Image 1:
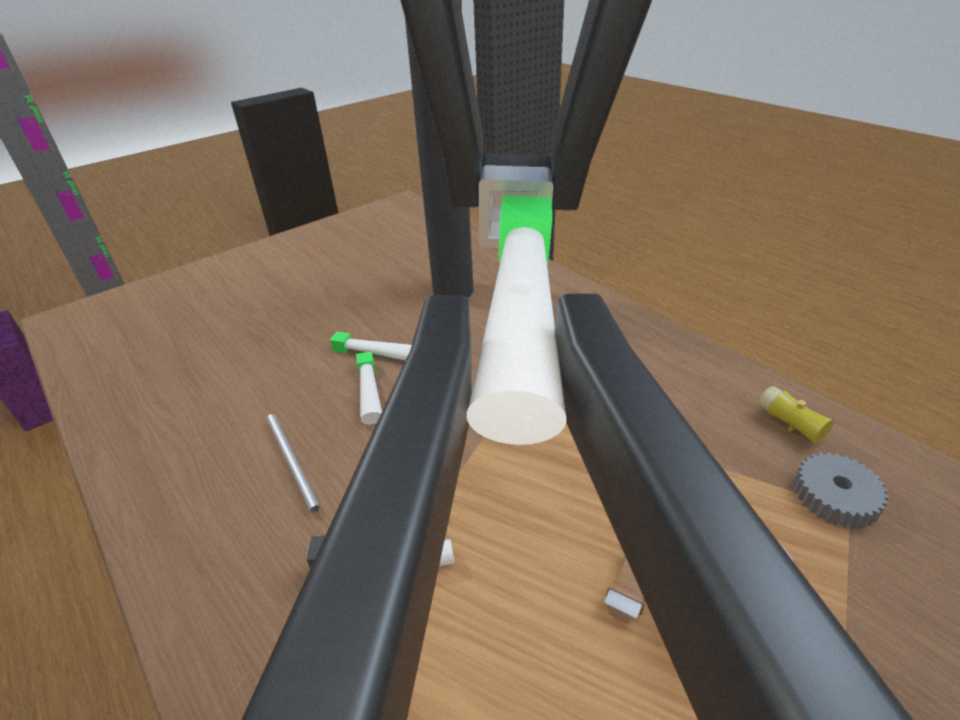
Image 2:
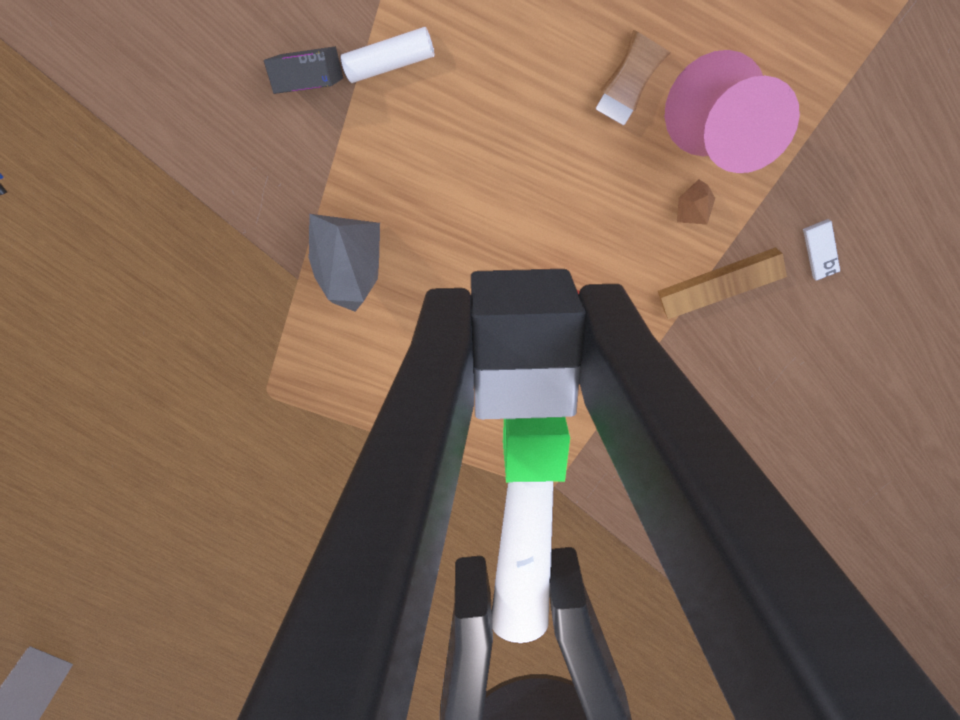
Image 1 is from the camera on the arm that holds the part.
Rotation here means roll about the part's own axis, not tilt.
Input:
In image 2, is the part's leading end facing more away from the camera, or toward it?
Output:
Toward
